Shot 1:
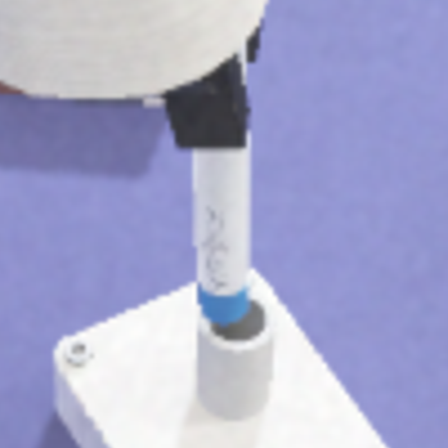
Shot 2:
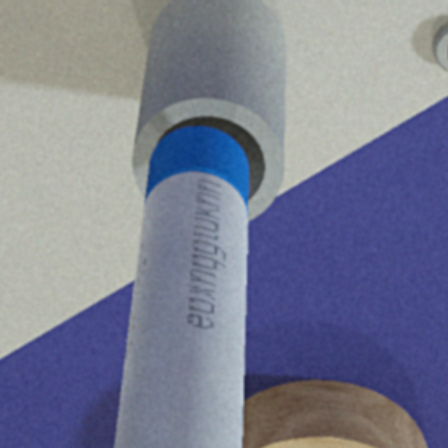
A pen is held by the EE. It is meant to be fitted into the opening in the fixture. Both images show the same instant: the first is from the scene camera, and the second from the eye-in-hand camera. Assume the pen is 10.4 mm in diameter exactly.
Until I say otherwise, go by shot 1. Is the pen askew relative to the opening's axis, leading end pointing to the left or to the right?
Right

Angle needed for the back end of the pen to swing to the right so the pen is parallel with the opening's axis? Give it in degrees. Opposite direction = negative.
3

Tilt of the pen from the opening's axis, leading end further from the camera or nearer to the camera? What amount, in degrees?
Nearer, 1°

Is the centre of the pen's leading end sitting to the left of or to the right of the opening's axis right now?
Left

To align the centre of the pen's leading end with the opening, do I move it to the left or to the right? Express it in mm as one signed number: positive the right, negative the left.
3

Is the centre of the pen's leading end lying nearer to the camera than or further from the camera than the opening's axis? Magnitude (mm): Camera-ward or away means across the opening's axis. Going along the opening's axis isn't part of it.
Nearer, 1 mm

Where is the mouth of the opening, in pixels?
[237, 318]

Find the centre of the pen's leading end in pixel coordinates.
[223, 306]

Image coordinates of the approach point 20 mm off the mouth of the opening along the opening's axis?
[240, 257]

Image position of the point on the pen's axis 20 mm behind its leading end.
[222, 243]

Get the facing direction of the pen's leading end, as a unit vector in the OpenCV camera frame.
[0.04, 0.60, 0.80]

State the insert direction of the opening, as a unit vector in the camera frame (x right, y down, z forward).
[0.00, 0.59, 0.81]

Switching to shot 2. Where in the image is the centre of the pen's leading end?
[199, 166]

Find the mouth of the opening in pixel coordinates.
[208, 166]

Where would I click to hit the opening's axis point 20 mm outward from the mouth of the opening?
[199, 276]

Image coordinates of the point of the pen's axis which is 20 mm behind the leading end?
[191, 272]

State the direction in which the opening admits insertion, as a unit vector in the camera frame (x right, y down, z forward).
[0.01, -0.68, 0.74]

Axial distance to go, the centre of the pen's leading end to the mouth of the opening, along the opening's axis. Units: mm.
4 mm

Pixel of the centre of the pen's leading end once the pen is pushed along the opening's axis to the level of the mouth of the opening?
[201, 143]

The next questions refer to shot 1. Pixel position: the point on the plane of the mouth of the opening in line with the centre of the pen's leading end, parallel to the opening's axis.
[223, 319]

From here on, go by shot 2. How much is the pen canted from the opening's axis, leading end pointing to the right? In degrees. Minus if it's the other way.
0
